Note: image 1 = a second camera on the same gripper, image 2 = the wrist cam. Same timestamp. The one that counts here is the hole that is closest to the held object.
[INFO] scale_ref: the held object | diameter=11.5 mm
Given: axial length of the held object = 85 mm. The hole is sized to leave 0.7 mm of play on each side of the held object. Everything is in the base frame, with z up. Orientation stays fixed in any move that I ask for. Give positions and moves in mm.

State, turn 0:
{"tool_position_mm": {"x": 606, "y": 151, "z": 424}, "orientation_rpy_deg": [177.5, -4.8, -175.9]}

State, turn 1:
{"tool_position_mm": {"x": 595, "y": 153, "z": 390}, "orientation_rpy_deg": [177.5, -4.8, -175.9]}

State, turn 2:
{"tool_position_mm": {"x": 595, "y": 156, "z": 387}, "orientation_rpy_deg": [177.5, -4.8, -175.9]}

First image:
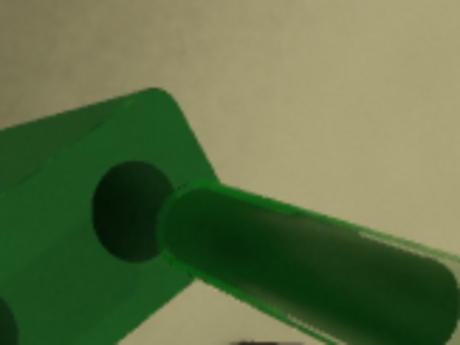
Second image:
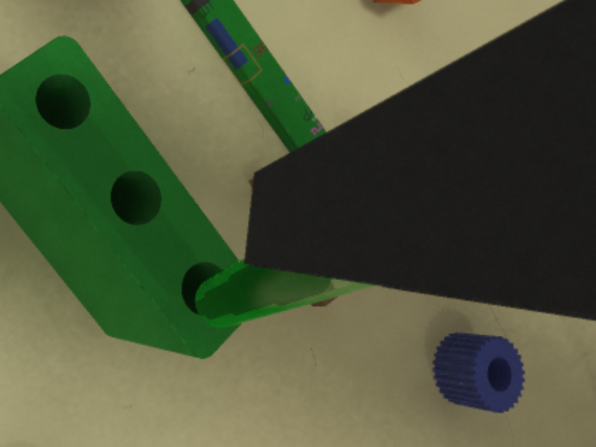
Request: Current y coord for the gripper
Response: 156 mm
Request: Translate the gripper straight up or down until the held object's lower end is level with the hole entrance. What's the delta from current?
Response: {"x": 0, "y": 0, "z": -10}
